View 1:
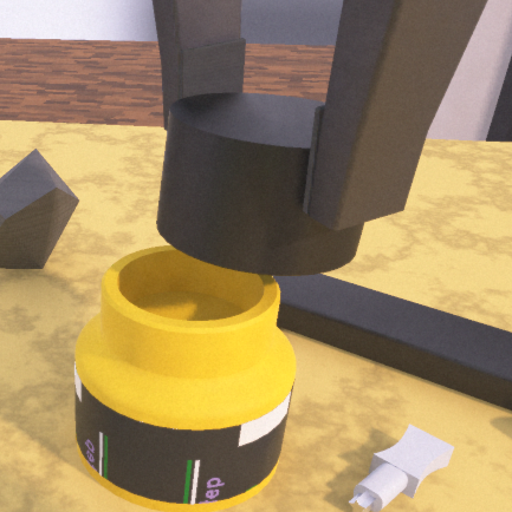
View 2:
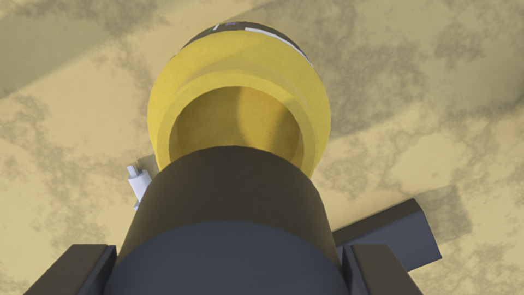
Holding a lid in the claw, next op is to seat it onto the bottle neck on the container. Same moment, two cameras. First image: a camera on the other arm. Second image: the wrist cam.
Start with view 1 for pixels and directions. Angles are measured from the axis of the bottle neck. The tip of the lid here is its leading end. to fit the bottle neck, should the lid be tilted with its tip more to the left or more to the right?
right
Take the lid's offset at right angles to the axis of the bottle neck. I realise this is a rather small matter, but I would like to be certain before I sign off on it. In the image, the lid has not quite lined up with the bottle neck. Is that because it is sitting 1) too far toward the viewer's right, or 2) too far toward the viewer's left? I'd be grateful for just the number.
1
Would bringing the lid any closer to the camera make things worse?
No
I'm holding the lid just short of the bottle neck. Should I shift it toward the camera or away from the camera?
I should shift it toward the camera.
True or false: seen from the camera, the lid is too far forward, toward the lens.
False
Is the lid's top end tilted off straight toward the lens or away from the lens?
Away from the lens, 3 degrees.
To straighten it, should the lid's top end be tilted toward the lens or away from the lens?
Toward the lens, 3 degrees.
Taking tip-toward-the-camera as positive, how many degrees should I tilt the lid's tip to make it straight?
-3 degrees
